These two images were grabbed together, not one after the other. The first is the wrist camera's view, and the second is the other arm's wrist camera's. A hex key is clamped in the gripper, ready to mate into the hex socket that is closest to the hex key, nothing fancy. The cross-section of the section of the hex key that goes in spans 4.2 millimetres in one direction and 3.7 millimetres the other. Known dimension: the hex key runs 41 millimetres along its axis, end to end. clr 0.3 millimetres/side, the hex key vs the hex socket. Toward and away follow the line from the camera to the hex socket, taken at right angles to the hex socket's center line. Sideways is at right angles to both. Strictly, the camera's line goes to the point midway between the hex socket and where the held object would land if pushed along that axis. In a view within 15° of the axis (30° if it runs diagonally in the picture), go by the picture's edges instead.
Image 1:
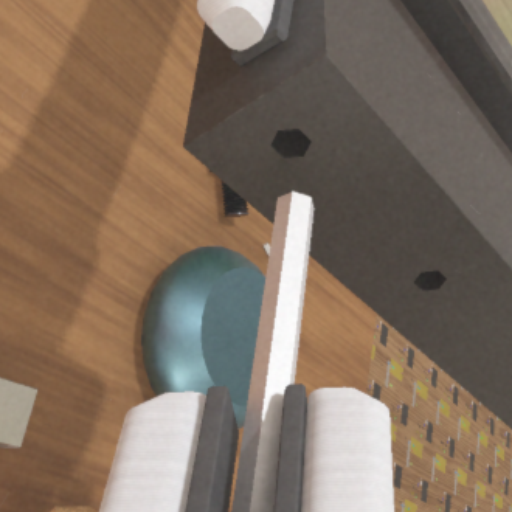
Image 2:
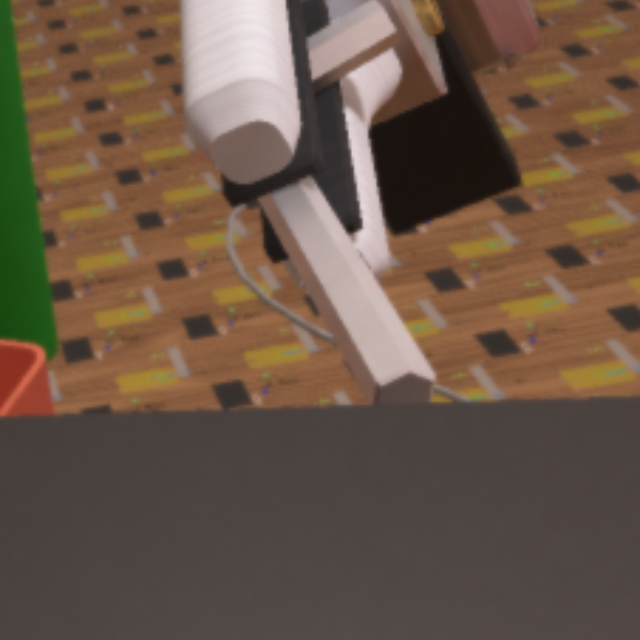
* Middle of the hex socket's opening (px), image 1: x=290, y=143
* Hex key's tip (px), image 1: x=296, y=201
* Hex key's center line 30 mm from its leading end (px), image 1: x=259, y=483
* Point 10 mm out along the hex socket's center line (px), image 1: x=290, y=202
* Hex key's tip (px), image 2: x=405, y=395
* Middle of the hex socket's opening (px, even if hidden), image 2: x=460, y=518
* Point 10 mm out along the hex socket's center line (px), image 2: x=419, y=381
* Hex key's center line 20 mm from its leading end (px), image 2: x=306, y=225
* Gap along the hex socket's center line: 9.0 mm
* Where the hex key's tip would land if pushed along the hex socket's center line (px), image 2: x=441, y=519
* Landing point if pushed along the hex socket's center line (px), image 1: x=296, y=149

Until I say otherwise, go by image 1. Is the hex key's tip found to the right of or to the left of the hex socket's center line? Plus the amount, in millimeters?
Right, 0.6 mm

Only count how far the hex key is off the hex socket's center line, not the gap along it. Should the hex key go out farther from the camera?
No

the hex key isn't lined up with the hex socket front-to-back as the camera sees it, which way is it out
back, away from the camera

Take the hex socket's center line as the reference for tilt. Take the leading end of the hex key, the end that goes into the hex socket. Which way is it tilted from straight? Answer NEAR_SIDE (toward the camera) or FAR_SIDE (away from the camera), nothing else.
NEAR_SIDE

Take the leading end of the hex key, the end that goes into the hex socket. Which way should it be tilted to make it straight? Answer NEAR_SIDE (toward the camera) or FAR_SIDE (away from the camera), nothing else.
FAR_SIDE

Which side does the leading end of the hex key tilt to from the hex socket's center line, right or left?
Right

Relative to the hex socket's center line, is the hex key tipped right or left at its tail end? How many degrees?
Left, 6°
